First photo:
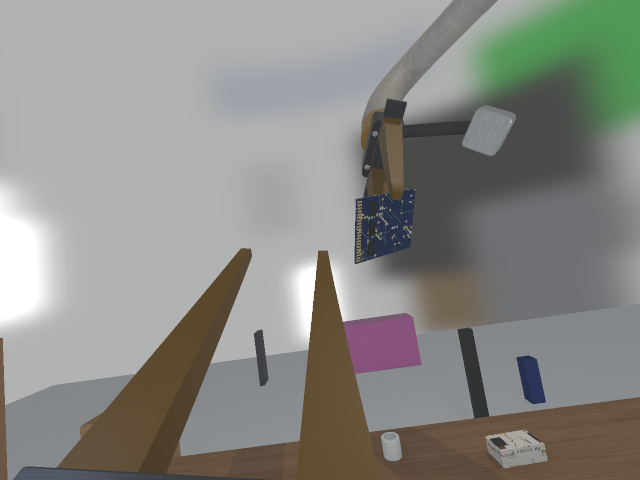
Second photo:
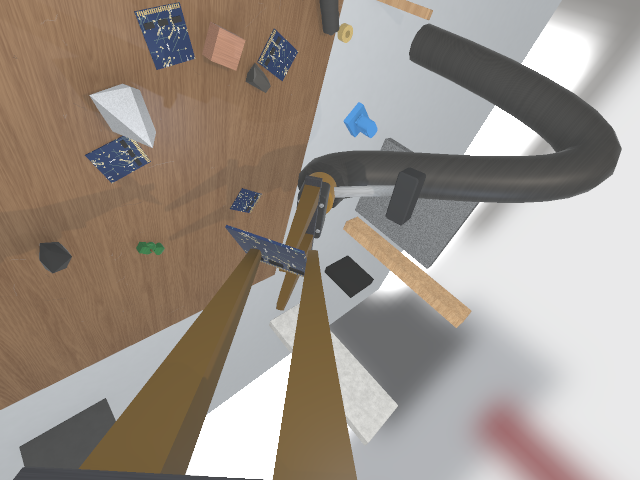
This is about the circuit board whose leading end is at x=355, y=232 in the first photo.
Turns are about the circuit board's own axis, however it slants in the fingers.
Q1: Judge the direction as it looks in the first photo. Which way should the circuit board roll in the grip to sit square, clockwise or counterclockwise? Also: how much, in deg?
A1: clockwise, 18°
